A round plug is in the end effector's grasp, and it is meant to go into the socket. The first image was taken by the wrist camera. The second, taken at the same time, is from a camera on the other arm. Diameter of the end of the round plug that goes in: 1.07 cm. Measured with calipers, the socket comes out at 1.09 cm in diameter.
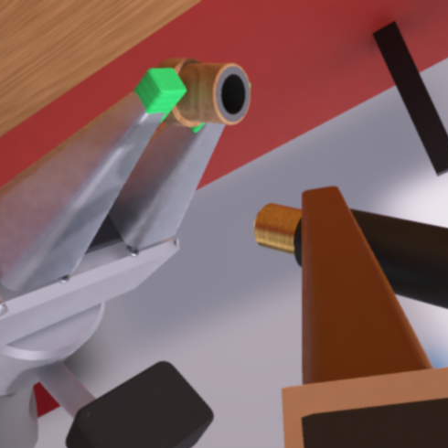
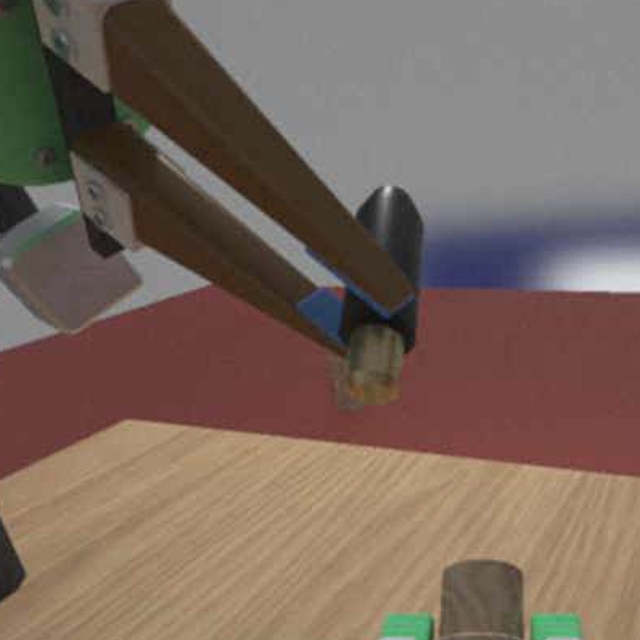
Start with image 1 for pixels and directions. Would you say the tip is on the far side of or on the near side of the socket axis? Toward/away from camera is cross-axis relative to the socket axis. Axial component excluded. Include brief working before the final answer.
Image 1: tip at [262, 223], socket at [233, 94]
Image 2: tip at [371, 393], socket at [482, 573]
Let g be the gap along the axis, d the offset away from image 1's camera, and s the offset downward in image 1
s ≈ 31.8 mm
In image 1 it looks 7.6 mm out along the axis: 0.78 g + 0.62 d - 0.08 s = 7.6
In image 2 it looks -21.6 mm across the axis (right is positive): 0.97 d - 0.24 s = -21.6
Solving: g = 24.5 mm, d = -14.4 mm
=> near side
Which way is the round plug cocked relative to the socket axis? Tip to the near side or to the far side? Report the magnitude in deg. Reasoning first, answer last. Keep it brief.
If it were straight, the round plug would be seen about 56° from end-on
It's seen about 56° from end-on
Its rear end leans 56 - 56 = 0°
=> 0°
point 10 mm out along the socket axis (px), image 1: [262, 95]
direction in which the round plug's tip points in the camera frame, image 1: [-0.80, -0.22, 0.57]
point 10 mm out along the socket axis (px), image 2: [483, 529]
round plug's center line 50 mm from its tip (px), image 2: [390, 213]
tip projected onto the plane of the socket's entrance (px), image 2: [356, 510]
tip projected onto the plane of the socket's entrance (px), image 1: [187, 208]
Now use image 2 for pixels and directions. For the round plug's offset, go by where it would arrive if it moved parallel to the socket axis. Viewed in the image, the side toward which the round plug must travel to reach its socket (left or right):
Right
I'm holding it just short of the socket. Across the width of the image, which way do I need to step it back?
To the right.
